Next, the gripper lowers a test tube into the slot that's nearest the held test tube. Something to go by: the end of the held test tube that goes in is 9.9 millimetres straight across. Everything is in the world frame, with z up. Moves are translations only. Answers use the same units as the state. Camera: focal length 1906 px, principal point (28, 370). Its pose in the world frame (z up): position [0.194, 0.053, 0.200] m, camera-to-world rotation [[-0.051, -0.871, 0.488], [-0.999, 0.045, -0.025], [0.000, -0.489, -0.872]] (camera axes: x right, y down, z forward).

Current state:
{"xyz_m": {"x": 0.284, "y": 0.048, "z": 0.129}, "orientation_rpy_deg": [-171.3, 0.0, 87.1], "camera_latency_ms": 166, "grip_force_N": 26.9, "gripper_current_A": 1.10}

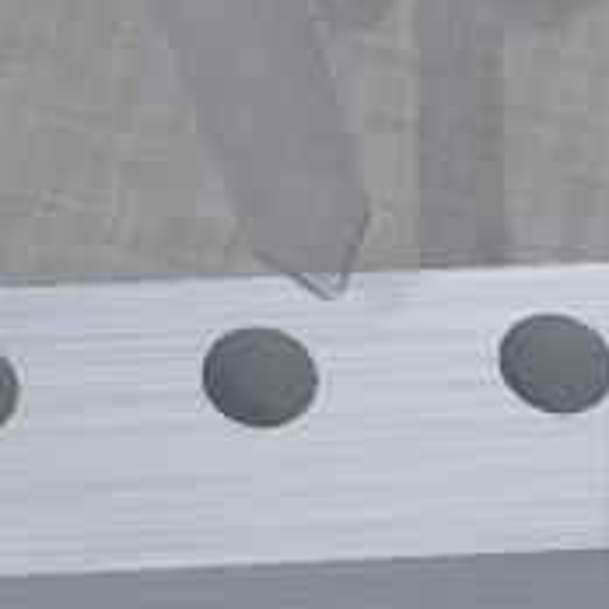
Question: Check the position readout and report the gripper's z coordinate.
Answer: 0.129 m
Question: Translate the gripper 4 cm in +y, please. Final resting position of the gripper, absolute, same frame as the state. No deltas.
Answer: {"x": 0.284, "y": 0.088, "z": 0.129}
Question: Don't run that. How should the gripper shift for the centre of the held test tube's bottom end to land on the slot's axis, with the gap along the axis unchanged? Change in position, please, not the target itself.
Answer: {"x": 0.004, "y": 0.003, "z": 0.000}
